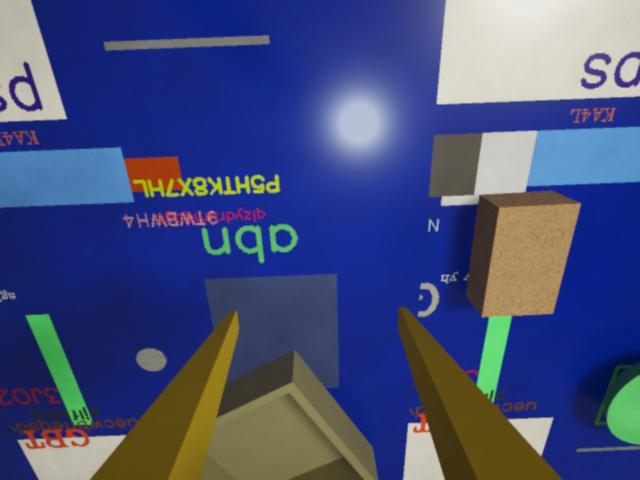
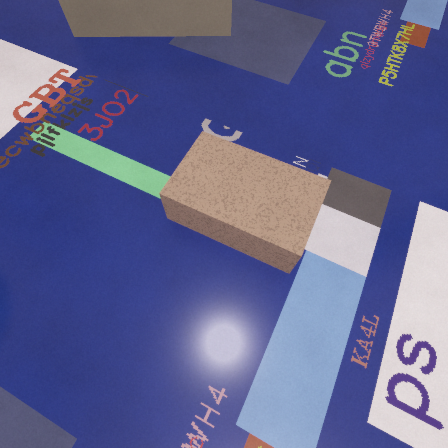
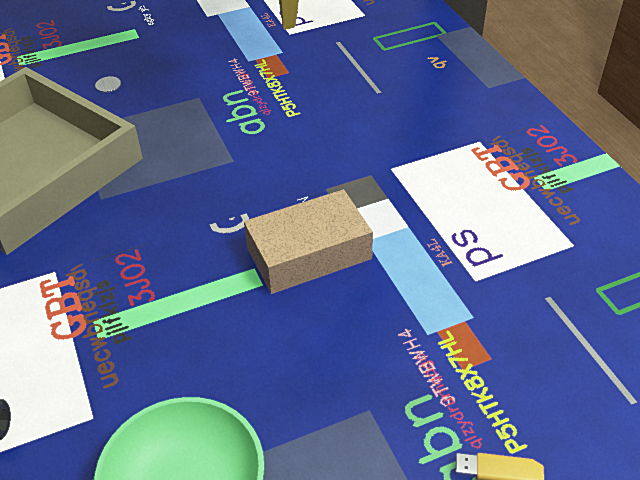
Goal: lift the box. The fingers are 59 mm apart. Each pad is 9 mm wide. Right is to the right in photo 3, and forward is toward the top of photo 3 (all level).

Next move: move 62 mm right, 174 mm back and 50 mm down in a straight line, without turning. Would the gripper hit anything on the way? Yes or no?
No
